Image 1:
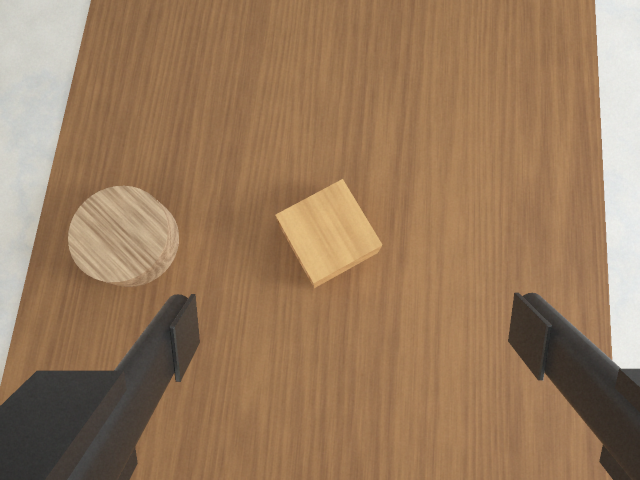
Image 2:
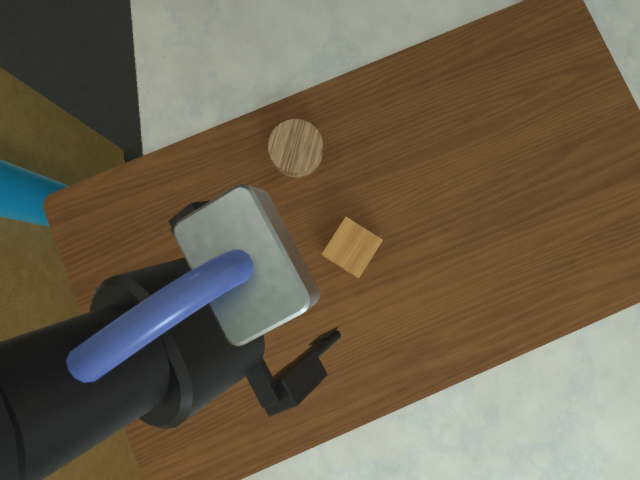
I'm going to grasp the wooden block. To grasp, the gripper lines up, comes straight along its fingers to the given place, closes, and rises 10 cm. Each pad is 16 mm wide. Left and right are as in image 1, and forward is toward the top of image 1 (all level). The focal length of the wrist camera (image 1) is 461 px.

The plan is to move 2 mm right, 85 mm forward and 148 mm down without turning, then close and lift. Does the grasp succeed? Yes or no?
Yes

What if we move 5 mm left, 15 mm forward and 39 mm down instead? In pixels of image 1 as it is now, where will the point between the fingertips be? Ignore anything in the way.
(334, 285)
